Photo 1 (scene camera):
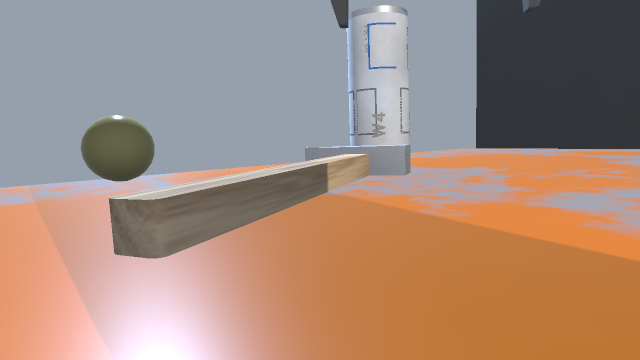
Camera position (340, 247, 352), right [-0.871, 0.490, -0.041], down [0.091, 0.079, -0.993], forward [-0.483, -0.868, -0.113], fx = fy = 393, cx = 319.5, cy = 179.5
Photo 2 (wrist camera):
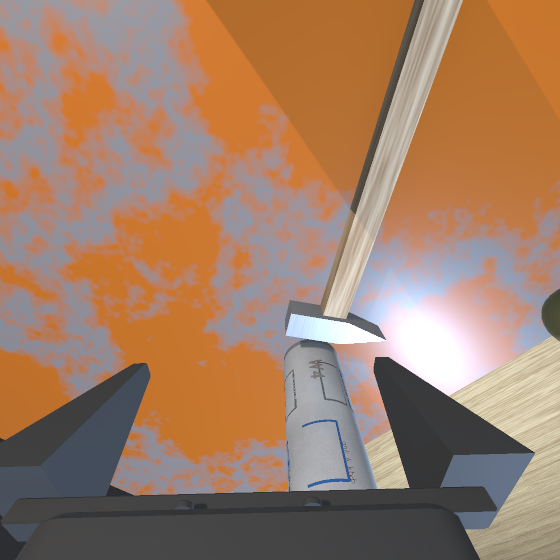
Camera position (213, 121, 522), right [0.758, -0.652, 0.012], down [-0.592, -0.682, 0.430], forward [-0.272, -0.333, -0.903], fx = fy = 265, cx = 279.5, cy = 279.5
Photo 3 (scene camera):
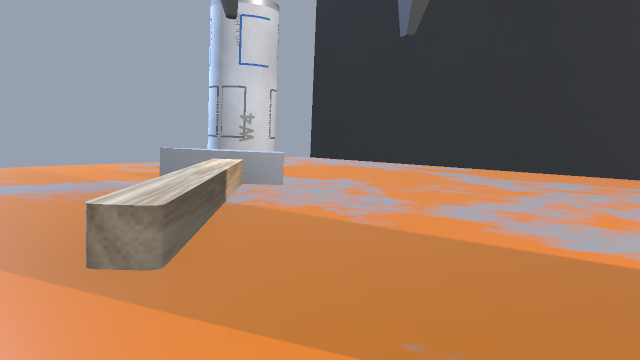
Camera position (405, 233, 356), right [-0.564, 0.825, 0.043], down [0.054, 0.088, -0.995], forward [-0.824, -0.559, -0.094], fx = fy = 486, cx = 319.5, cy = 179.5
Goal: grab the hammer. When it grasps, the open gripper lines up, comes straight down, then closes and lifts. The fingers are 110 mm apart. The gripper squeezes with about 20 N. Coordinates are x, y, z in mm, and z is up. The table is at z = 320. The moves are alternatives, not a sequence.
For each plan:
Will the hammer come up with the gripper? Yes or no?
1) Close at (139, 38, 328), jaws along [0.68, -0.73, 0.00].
No
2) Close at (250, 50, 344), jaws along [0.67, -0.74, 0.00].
No
